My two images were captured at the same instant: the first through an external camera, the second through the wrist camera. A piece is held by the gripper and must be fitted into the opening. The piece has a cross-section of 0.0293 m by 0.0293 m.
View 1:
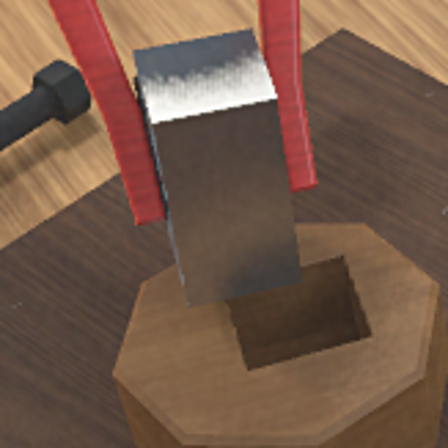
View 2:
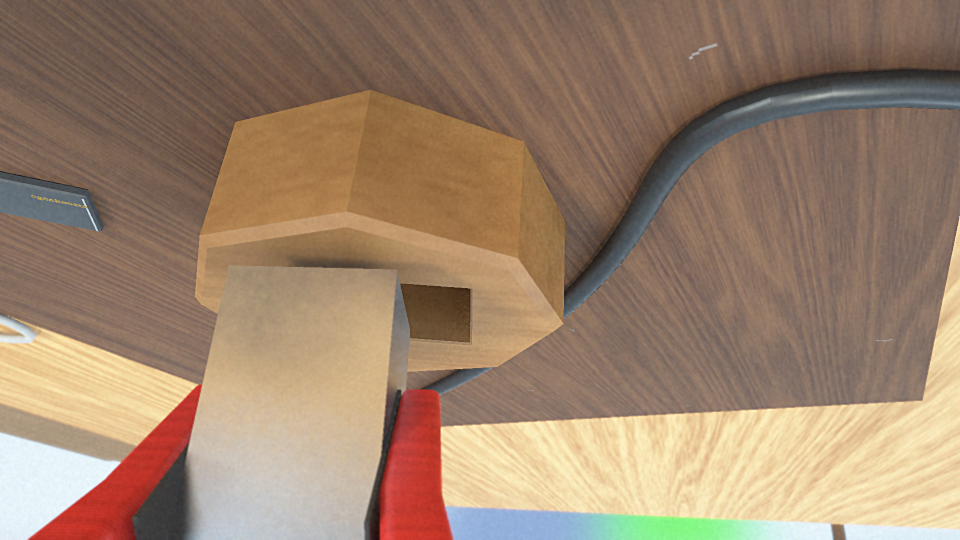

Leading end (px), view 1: (234, 258)
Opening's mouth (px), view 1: (296, 310)
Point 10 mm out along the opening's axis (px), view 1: (289, 282)
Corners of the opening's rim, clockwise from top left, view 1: (222, 286), (342, 254), (371, 335), (247, 370)
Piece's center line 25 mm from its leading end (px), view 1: (222, 185)
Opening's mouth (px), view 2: (398, 314)
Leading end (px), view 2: (329, 301)
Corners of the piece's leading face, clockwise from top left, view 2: (228, 265), (397, 269), (410, 330), (273, 327)
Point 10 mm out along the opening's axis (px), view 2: (392, 356)
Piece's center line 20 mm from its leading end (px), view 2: (315, 402)
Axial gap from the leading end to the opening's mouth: 6 mm
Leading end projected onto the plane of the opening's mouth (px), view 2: (334, 273)
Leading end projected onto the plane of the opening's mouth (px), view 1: (239, 274)
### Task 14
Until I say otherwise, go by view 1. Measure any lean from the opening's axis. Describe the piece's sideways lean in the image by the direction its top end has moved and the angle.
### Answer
Right, 3°
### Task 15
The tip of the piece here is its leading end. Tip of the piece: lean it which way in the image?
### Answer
Right
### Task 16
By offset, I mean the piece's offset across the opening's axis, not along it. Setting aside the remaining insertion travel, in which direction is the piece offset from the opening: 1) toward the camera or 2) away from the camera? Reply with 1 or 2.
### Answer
2
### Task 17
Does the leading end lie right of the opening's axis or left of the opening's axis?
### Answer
Left
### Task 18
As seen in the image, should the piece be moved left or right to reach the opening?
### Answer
Right
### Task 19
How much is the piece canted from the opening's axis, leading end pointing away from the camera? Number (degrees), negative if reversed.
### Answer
0
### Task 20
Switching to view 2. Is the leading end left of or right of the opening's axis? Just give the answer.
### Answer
Left
